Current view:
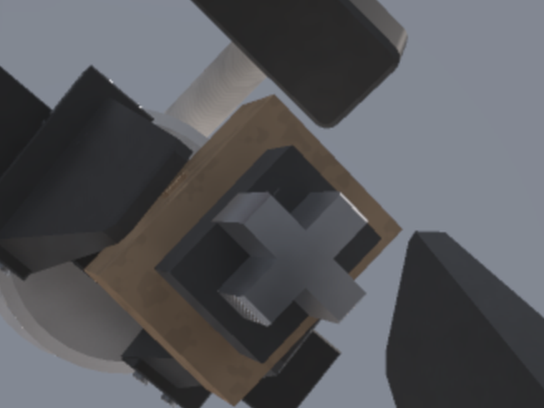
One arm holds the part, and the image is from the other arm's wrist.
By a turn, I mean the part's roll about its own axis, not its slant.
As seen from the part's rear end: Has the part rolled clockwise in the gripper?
No
